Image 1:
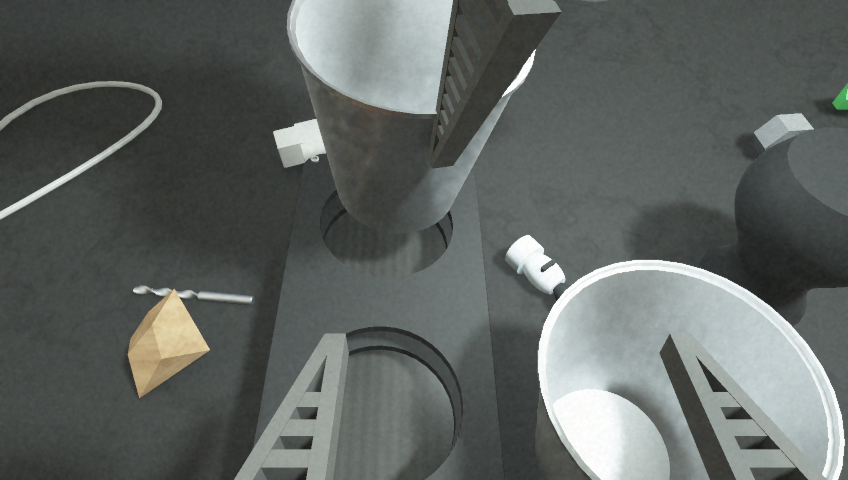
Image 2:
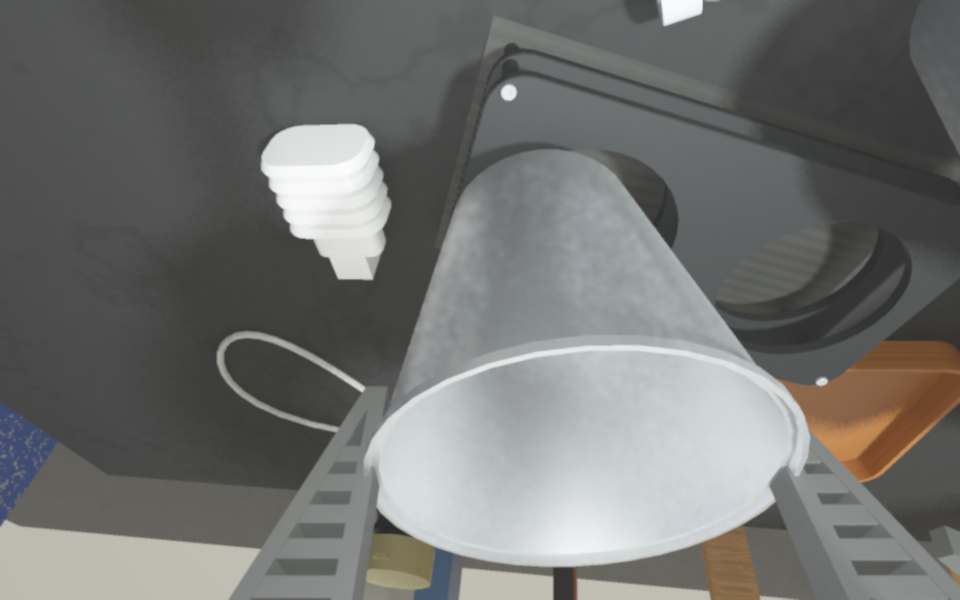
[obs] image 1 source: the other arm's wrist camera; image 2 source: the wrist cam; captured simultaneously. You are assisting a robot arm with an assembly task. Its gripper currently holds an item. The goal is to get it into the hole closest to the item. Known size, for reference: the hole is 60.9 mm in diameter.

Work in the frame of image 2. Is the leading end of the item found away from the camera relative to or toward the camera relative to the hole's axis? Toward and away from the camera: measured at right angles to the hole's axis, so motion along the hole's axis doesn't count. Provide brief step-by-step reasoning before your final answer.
Image 2: leading end at (540, 232), hole at (580, 236)
Image 1: leading end at (396, 184), hole at (387, 221)
Let g be the gap along the axis, d the offset away from image 2's camera, and s the offset to the right in image 2
s ≈ -12.1 mm
In image 2 it looks -2.7 mm out along the axis: 0.59 g + 0.8 d + 0.05 s = -2.7
In image 1 it looks 17.4 mm out along the axis: 0.62 g - 0.34 d - 0.7 s = 17.4
Solving: g = 9.2 mm, d = -9.4 mm
Answer: Toward
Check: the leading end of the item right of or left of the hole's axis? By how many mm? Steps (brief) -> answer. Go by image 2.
Leading end at (540, 232), hole at (580, 236)
Gap along the axis ≈ 9.1 mm
Pushed straight in, it lands at (540, 215)
Its miss has a component of 38.3 px left
Scale that way ≈ 3.15 px/mm
Offset = 38.3 / 3.15 = 12.2 mm
Answer: Left, 12.2 mm
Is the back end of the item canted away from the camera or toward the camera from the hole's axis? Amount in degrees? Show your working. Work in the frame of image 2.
If it were straight, the item would be seen about 36° from end-on
It's seen about 36° from end-on
Its back end leans 36 - 36 = 0°
Answer: 0°
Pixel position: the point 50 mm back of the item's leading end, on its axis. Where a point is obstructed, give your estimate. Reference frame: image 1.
(405, 100)
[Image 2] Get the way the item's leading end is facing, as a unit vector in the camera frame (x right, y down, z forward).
[0.00, -0.69, 0.73]
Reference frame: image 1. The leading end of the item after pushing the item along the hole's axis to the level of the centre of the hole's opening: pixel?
(395, 197)
